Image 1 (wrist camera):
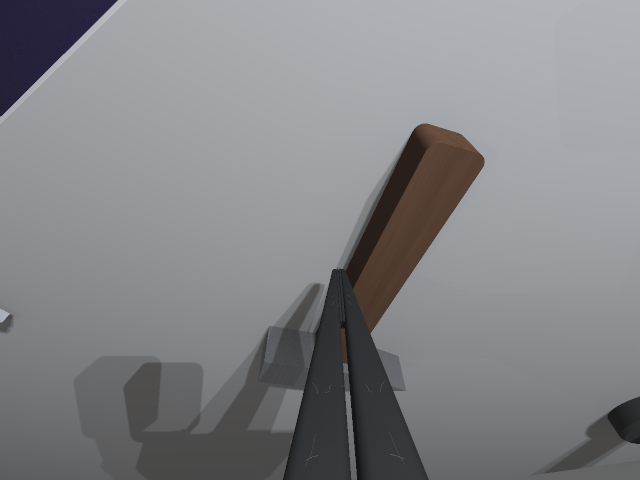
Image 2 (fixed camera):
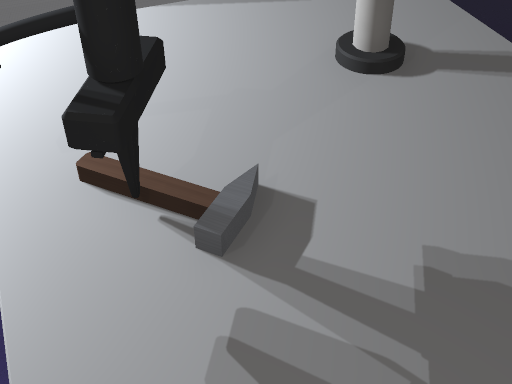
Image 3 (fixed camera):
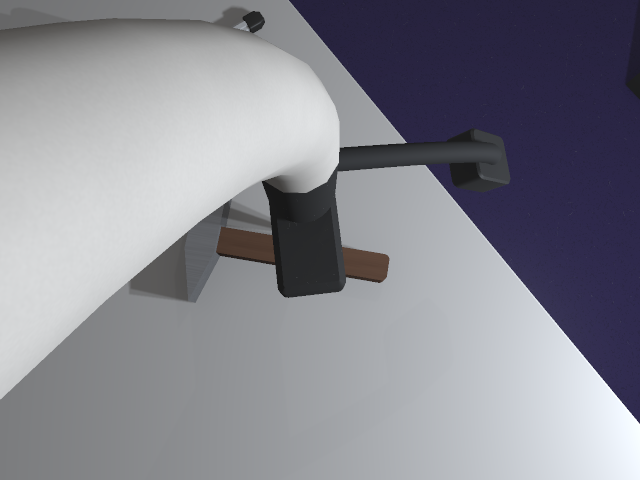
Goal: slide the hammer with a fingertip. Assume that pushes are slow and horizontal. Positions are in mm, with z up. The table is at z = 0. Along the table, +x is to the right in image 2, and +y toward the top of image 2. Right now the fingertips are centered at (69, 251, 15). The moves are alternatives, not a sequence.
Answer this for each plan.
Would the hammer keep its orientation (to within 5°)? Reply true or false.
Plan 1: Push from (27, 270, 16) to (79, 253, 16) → true
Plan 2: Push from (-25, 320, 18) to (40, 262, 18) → false
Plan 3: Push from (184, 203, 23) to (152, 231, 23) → true
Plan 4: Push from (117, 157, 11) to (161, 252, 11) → true
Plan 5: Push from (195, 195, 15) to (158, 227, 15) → true
